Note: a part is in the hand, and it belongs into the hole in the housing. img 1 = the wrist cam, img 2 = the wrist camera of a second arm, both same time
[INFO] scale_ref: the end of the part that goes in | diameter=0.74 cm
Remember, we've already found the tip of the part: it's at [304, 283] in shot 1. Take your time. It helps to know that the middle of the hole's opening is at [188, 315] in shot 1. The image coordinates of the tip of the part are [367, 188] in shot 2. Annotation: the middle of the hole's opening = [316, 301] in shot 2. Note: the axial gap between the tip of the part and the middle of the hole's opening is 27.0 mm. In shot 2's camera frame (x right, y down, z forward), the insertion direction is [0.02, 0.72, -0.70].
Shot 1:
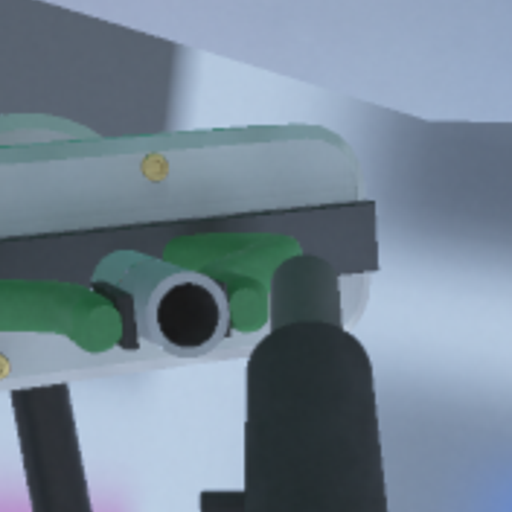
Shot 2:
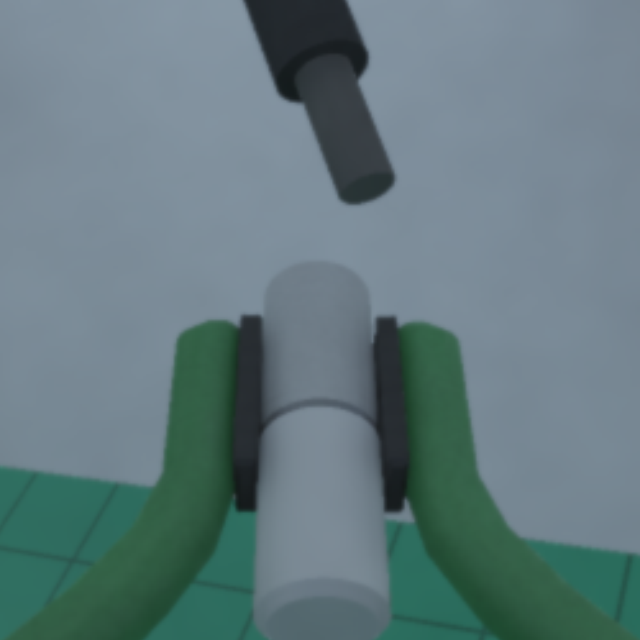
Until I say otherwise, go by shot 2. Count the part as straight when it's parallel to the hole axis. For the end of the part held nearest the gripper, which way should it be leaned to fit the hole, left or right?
right
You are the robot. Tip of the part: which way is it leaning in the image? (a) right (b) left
a
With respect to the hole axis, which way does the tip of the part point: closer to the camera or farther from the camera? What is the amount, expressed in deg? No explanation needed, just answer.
Farther, 25.7°
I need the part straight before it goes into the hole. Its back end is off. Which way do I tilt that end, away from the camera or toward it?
Away from the camera.
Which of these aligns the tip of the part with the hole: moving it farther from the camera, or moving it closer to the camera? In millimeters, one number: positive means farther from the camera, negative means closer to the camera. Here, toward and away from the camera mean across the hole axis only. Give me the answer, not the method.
-6.2
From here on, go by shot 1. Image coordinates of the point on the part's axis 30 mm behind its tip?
[313, 455]
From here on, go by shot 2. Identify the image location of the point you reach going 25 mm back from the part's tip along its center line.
[303, 24]
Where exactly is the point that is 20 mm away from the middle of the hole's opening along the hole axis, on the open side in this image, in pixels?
[314, 183]
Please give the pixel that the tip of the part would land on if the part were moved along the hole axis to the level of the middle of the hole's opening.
[378, 343]
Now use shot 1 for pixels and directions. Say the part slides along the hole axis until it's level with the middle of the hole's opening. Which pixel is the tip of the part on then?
[233, 263]
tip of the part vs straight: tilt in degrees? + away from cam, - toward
+7.2°
